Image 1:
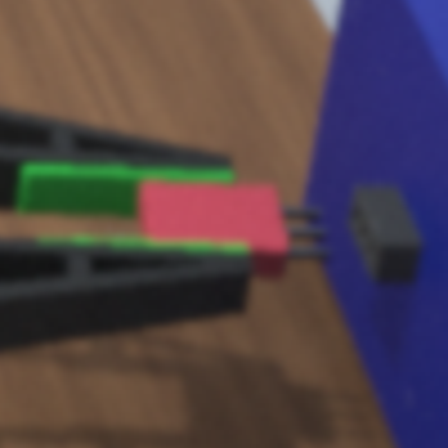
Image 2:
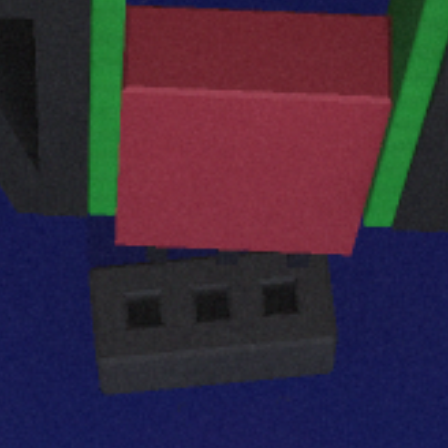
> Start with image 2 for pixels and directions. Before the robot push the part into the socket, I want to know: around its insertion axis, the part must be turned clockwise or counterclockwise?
Counterclockwise

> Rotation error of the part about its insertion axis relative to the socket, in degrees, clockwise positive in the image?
+7.4

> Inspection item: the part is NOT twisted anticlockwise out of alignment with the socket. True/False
True

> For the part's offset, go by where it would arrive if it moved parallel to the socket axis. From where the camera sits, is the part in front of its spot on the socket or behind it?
behind

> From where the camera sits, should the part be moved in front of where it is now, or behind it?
in front

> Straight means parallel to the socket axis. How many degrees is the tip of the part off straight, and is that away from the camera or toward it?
2.6°, toward the camera

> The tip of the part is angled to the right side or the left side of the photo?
It is angled to the left side.

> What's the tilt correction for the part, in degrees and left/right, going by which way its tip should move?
3.4° right

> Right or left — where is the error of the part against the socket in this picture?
Right
